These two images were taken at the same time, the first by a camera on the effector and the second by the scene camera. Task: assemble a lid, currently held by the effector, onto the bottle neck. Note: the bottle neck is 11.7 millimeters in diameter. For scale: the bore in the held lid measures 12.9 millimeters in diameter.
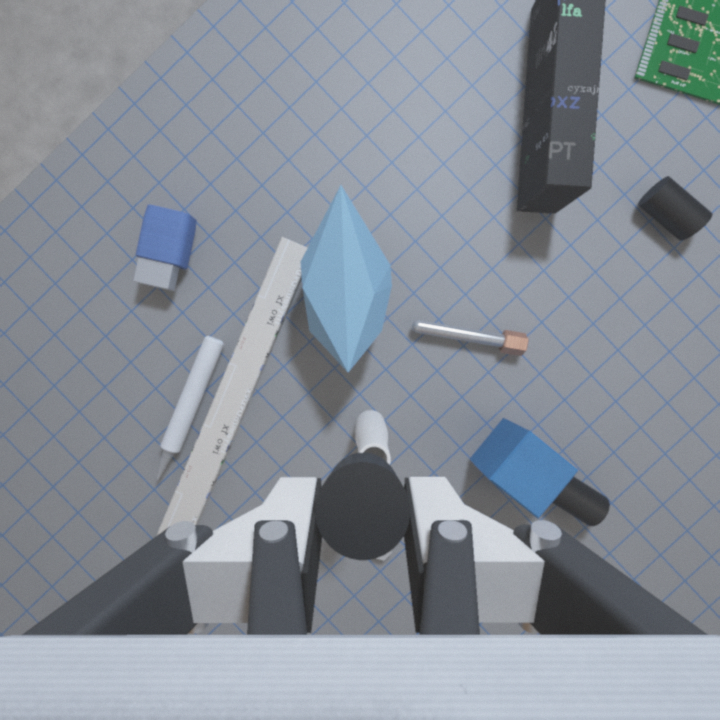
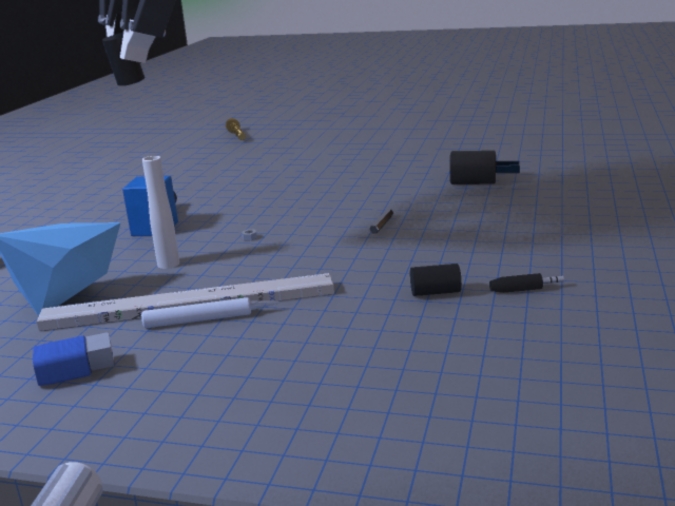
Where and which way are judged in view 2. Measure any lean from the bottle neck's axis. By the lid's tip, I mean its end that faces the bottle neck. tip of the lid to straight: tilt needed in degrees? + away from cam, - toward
-3°

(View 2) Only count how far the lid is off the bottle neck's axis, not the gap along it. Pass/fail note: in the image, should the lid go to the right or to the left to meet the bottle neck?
To the right

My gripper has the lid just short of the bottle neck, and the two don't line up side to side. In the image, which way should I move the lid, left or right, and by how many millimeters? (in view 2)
Right, 4.3 mm

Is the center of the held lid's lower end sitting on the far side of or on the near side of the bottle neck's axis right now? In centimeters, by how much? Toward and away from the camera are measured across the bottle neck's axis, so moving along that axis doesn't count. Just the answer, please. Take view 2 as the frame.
Near side, 0.54 cm

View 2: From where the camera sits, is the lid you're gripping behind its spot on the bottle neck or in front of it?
In front

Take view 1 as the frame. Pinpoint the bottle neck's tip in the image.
(374, 459)

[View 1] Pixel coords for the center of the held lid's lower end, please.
(363, 488)

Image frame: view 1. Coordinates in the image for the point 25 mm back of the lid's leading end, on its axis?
(362, 507)

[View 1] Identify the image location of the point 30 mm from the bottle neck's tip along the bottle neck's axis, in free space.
(376, 486)

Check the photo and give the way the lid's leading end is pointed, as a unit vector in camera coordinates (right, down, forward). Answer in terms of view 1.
[0.01, 0.14, 0.99]

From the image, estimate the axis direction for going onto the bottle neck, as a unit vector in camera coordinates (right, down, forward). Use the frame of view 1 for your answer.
[0.01, -0.02, 1.00]

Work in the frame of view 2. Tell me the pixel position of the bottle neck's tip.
(151, 158)

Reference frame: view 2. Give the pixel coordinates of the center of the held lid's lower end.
(131, 81)

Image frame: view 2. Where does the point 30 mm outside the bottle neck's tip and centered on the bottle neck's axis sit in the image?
(143, 111)

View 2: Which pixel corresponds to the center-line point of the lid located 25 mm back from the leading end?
(117, 40)

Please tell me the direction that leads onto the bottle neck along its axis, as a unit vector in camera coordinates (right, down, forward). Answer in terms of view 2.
[0.07, 0.92, 0.39]

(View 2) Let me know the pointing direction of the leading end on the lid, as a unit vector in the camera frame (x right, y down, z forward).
[0.20, 0.86, 0.46]

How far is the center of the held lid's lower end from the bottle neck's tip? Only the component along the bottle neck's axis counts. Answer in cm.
5.03 cm

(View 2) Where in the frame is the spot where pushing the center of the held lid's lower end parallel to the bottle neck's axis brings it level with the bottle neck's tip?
(144, 161)

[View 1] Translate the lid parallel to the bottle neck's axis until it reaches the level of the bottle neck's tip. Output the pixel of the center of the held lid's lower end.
(363, 443)
